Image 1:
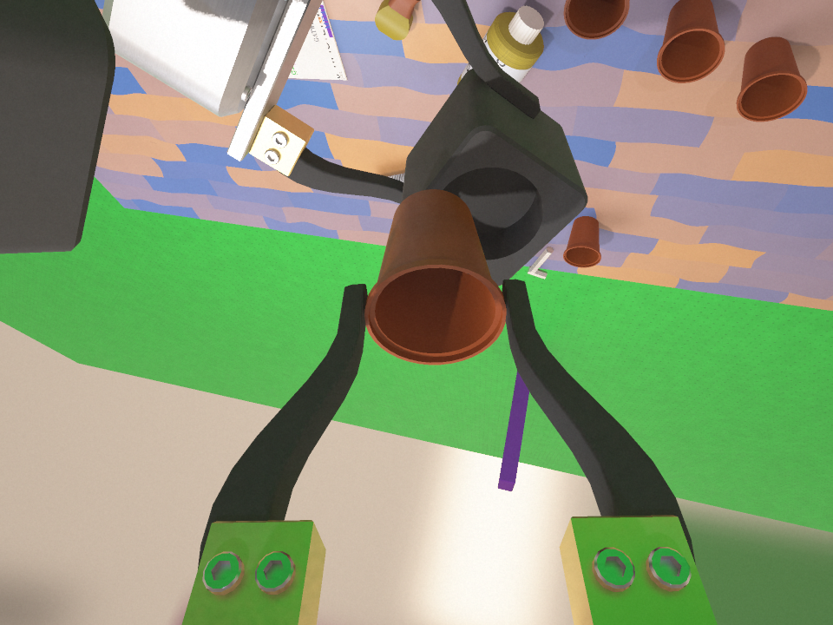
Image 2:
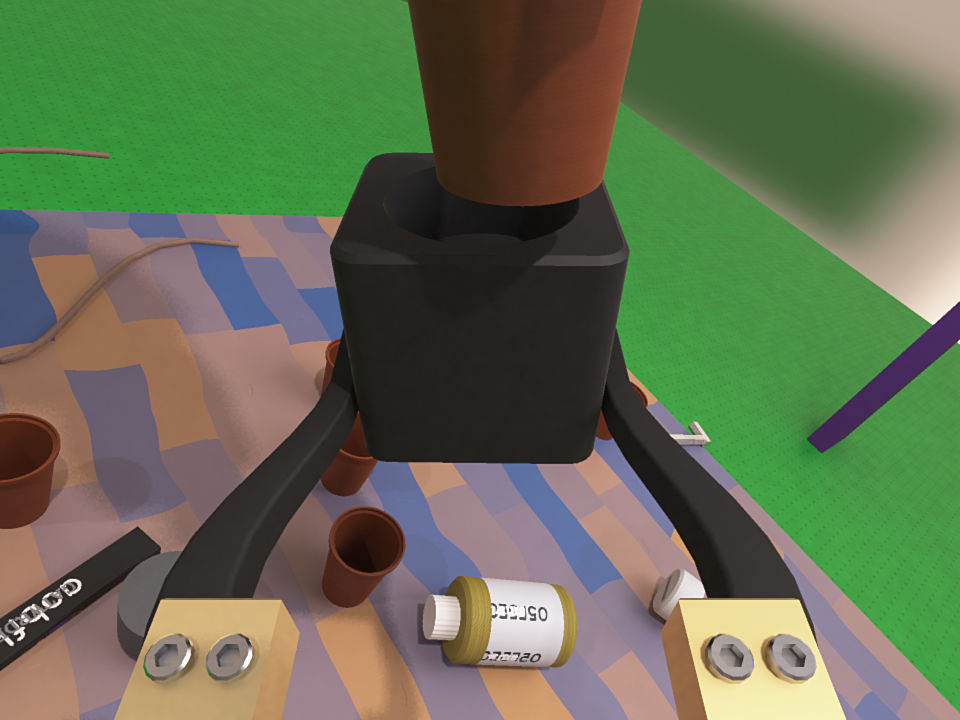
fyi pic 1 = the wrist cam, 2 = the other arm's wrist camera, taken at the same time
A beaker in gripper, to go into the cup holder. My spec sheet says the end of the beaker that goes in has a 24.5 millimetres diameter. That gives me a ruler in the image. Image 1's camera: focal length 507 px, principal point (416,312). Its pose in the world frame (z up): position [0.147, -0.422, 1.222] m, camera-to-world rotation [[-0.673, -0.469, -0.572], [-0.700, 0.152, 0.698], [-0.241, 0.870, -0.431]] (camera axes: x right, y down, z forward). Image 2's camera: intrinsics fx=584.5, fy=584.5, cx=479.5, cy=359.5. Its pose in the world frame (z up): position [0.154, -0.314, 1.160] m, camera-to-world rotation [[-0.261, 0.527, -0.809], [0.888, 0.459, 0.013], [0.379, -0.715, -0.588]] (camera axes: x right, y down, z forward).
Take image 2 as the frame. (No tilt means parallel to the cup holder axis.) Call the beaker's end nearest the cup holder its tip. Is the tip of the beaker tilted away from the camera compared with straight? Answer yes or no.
no

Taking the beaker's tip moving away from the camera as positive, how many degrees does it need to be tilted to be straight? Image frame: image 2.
2°

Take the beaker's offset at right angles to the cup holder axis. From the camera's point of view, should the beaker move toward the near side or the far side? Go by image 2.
Toward the far side.

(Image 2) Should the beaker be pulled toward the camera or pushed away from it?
pushed
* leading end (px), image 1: (432,224)
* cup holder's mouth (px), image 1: (487,217)
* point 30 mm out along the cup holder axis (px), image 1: (493,276)
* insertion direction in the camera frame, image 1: [0.04, -0.70, 0.71]
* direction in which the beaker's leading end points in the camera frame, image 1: [0.01, -0.70, 0.71]
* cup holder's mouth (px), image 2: (481,198)
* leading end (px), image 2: (519,172)
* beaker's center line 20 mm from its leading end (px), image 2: (523,18)
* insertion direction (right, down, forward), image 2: [0.00, 0.77, 0.64]
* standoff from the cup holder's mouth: 11.9 mm
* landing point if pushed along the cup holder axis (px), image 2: (516,244)
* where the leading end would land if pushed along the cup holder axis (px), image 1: (433,203)
